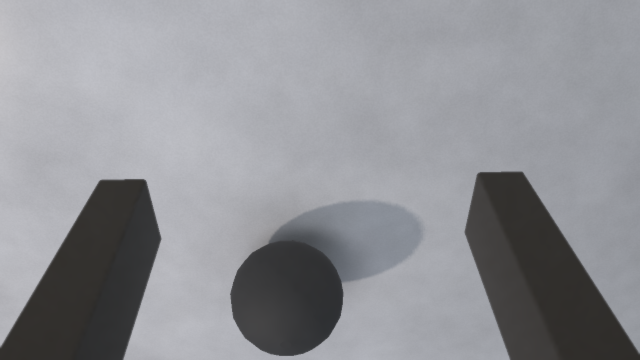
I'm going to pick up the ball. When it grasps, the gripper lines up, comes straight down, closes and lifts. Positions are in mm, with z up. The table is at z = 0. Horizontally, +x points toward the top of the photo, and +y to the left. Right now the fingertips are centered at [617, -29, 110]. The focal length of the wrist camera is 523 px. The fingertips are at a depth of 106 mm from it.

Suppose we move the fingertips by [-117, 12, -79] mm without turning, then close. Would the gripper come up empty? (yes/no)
no

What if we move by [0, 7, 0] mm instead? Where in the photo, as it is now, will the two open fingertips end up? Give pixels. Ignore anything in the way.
[120, 211] and [437, 205]

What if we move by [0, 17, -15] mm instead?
[93, 168] and [378, 162]
